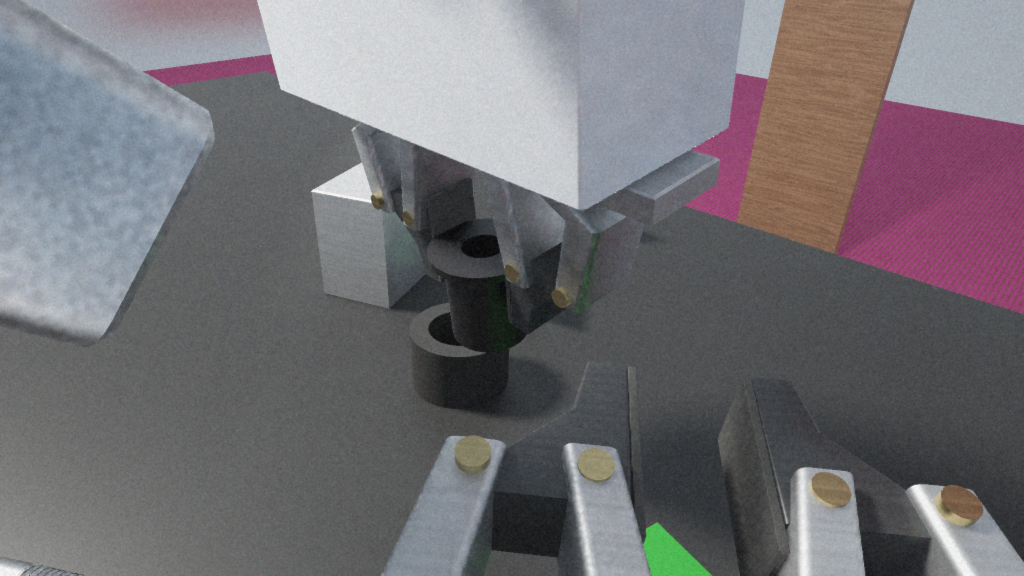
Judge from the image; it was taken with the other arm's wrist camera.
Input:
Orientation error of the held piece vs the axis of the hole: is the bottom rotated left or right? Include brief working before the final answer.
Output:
Bottom at (491, 327)
20 mm back along its center line: (485, 268)
If it were straight, that would be at (492, 264)
The difference has a component of 7.2 px left
At about 3.76 px/mm, that's 7.2 / 3.76 = 1.9 mm
Its rear end leans asin(1.9 / 20) = 5° that way, so its bottom points right
Answer: Right
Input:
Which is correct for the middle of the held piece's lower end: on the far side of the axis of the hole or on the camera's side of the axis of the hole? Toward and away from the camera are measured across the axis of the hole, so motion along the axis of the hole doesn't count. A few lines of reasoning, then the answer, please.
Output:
Bottom at (491, 327), hole at (459, 327)
Gap along the axis ≈ 23.9 mm
Pushed straight in, it lands at (490, 393)
Its miss has a component of 65.9 px towards the camera
Scale that way ≈ 1.82 px/mm
Offset = 65.9 / 1.82 = 36.2 mm
Answer: Camera's side
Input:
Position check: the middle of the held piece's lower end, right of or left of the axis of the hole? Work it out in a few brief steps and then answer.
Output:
Bottom at (491, 327), hole at (459, 327)
Gap along the axis ≈ 23.9 mm
Pushed straight in, it lands at (490, 393)
Its miss has a component of 30.1 px right
Scale that way ≈ 3.09 px/mm
Offset = 30.1 / 3.09 = 9.7 mm
Answer: Right
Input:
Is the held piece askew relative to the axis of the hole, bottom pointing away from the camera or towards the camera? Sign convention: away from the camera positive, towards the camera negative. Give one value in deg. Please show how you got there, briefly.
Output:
Bottom at (491, 327)
20 mm back along its center line: (485, 268)
If it were straight, that would be at (492, 264)
The difference has a component of 3.2 px towards the camera
At about 1.77 px/mm, that's 3.2 / 1.77 = 1.8 mm
Its rear end leans asin(1.8 / 20) = 5° that way, so its bottom points away from the camera
Answer: 5
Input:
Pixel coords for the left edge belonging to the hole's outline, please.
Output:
(428, 327)
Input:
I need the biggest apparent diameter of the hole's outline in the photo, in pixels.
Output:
63 px
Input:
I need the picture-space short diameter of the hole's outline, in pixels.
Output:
35 px
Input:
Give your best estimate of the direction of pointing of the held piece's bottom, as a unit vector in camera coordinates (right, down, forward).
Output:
[0.07, 0.81, 0.58]
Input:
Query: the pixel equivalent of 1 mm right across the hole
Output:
2.9
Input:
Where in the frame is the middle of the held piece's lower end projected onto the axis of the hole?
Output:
(459, 266)
